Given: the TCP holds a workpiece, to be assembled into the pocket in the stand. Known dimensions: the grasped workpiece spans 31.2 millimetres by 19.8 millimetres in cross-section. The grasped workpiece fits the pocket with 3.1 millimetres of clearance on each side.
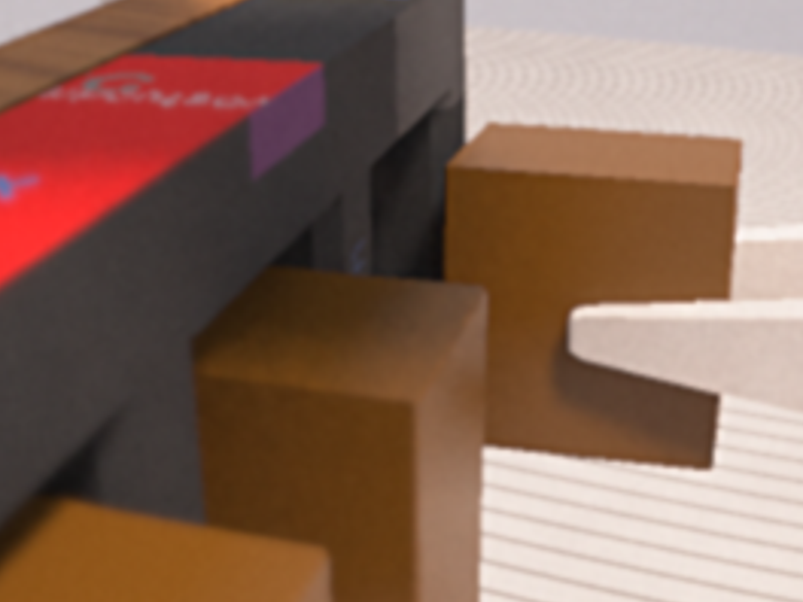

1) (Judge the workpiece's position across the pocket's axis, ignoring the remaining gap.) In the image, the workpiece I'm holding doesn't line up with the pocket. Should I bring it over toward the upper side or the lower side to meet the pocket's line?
lower
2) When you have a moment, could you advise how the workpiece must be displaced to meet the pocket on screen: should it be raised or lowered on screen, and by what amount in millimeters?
Lowered, 4.5 mm
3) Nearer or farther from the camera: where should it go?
nearer
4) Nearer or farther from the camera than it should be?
farther
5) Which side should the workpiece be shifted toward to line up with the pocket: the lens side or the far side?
the lens side
